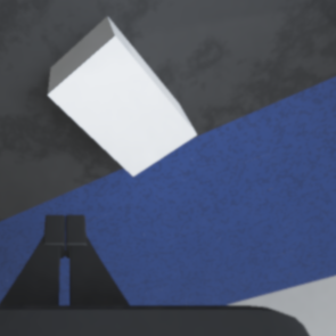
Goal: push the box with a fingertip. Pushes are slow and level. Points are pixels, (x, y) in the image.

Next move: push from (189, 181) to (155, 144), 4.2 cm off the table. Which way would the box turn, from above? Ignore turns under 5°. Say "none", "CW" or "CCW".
none
